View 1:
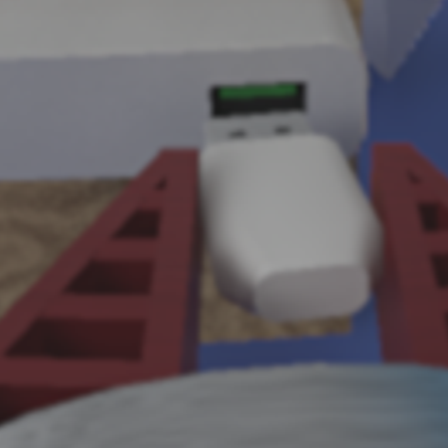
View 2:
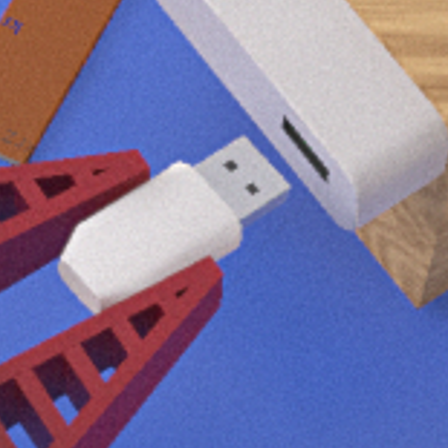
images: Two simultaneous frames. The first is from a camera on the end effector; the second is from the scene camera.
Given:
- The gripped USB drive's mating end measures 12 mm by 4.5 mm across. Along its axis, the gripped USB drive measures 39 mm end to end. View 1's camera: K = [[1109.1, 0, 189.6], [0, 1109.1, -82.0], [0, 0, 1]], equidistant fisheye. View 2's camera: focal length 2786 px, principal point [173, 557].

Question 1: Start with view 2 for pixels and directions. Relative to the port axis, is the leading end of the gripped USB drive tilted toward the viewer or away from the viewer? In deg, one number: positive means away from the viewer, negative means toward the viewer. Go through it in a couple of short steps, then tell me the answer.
If it were straight, the gripped USB drive would be seen about 72° from end-on
It's seen about 61° from end-on
Its back end leans 72 - 61 = 11° toward the viewer, so its leading end points away from the viewer
So: 11
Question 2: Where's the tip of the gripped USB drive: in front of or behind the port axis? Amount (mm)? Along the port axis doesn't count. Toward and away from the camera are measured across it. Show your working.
View 2: leading end at [265, 167], port at [305, 149]
View 1: leading end at [253, 132], port at [258, 100]
Let g be the gap along the axis, d the offset away from view 2's camera, and s the offset downward in view 2
s ≈ -0.9 mm
In view 2 it looks 7.0 mm out along the axis: 0.95 g + 0.32 d = 7.0
In view 1 it looks 3.8 mm out along the axis: 0.51 g + 0.77 d + 0.39 s = 3.8
Solving: g = 7.1 mm, d = 0.7 mm
So: 0.7 mm behind
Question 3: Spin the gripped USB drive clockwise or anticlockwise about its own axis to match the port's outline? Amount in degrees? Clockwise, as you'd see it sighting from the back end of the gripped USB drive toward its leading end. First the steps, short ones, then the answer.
Across its leading end, its midline runs from [241, 141] to [289, 194]
Matched to the port, that would run from [241, 141] to [289, 194]
So it's rolled about 0°
So: 0°
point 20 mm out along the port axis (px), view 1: [271, 190]
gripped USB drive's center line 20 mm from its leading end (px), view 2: [171, 227]
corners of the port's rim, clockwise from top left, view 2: [283, 114], [329, 170], [327, 184], [281, 128]
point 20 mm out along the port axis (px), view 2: [205, 213]
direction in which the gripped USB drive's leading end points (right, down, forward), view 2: [0.75, -0.53, 0.39]
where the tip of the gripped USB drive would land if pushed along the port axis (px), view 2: [301, 145]
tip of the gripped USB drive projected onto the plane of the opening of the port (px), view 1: [250, 102]
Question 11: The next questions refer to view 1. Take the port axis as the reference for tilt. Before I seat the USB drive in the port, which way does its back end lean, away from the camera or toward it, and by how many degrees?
Toward the camera, by 10 degrees.
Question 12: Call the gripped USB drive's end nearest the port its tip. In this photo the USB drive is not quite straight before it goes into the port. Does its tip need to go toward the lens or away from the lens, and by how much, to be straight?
Toward the lens, 10°
